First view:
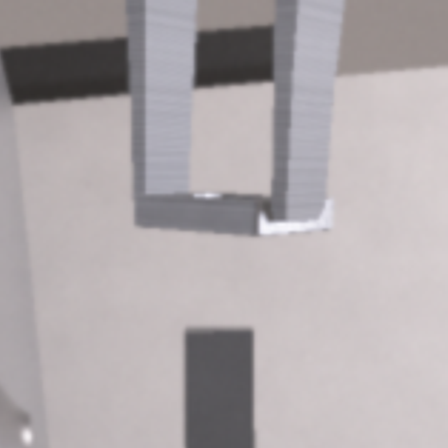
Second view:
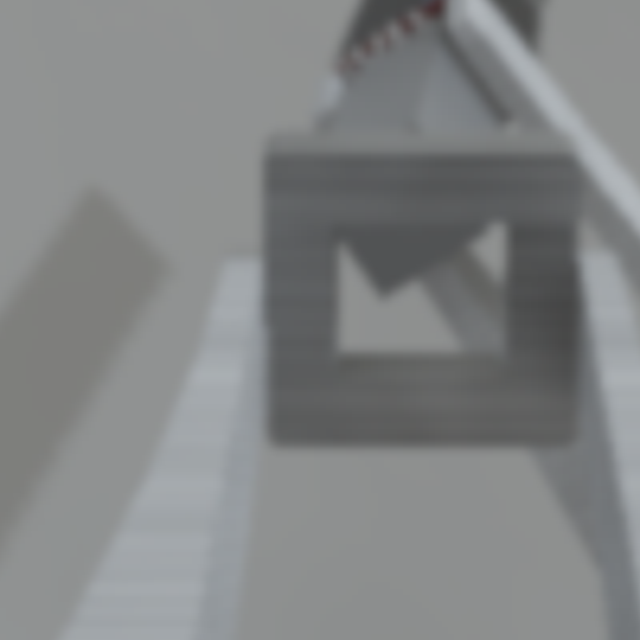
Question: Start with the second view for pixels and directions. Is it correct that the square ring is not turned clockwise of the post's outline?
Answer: No
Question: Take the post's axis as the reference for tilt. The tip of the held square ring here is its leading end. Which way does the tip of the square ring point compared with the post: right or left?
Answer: Left
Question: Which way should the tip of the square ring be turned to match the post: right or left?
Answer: Right
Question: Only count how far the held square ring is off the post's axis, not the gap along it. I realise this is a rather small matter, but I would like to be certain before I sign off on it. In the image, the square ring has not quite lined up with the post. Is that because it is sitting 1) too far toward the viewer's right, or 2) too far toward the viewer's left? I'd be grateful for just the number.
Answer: 1
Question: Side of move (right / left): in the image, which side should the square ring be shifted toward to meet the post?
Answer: Left
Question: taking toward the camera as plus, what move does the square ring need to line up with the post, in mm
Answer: -0.8 mm
